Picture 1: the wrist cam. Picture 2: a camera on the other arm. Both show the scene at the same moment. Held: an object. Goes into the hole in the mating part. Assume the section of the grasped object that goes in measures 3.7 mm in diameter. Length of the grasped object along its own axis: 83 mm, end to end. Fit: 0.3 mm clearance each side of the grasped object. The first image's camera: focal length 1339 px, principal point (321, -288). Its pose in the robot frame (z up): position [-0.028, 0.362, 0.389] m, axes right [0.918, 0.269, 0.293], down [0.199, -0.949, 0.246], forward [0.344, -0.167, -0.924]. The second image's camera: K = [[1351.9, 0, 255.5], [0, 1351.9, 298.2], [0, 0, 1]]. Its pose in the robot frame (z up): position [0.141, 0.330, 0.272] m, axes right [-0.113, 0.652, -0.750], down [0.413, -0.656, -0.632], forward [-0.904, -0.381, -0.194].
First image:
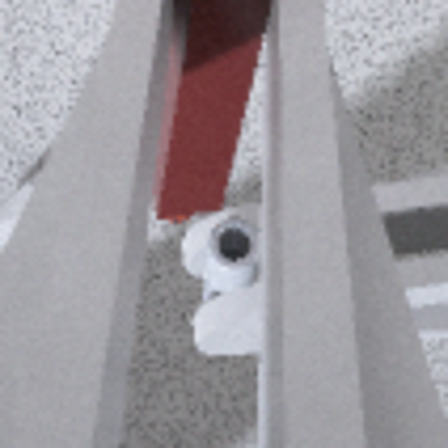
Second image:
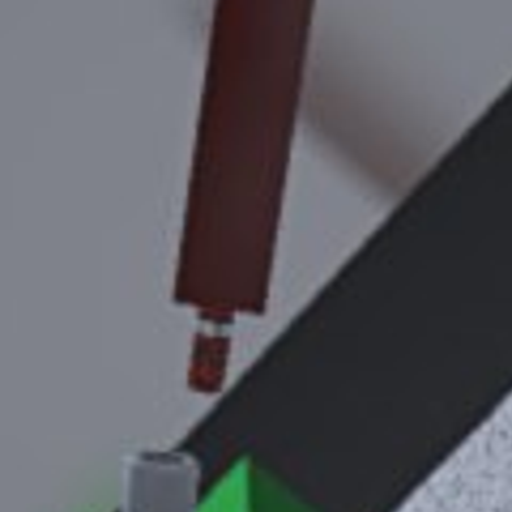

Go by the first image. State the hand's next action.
Tilt the object's tail end 4 deg left and 4 deg to the near side, pivoting on its tip. Move the object 7 mm right and 2 mm to the near side. Then slide it straight in.
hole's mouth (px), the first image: (234, 243)
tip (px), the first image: (177, 210)
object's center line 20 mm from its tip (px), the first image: (191, 136)
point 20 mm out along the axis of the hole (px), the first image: (242, 187)
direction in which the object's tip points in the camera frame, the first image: [-0.16, 0.68, 0.71]
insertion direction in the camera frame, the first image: [-0.09, 0.63, 0.77]
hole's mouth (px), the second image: (162, 457)
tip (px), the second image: (204, 388)
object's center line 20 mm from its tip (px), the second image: (234, 188)
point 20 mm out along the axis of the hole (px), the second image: (180, 246)
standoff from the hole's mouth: 6 mm
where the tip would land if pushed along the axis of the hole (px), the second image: (199, 443)
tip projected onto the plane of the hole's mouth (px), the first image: (177, 225)
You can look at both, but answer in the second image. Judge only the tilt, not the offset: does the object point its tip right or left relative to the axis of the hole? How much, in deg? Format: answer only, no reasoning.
3 deg left
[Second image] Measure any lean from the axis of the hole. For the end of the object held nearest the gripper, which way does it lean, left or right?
right
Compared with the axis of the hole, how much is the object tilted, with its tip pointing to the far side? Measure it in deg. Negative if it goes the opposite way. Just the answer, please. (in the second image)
5
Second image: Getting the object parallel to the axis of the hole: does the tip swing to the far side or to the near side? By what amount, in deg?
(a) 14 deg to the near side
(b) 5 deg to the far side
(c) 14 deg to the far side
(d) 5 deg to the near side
d
